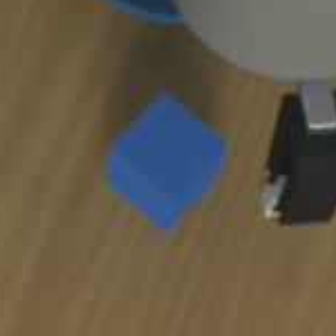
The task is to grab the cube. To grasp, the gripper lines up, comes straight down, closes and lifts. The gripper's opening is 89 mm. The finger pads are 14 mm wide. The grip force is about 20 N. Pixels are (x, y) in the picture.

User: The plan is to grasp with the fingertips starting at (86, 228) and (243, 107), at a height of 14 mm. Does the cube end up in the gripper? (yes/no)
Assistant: yes
